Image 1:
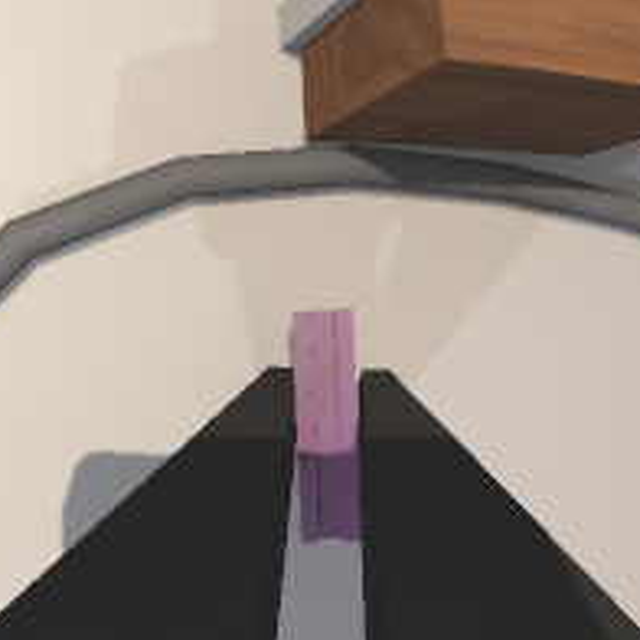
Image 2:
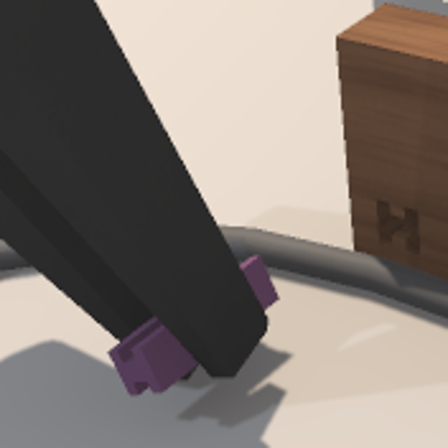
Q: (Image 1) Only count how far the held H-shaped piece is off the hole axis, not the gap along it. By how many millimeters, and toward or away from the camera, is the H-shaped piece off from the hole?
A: 5.6 mm toward the camera.
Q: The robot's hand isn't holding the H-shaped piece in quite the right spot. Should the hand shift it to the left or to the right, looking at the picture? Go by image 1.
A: It should shift it to the right.
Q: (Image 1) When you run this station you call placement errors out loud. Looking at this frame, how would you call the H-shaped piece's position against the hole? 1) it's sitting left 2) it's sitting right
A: 1
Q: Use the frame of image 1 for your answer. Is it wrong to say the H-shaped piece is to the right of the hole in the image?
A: Yes
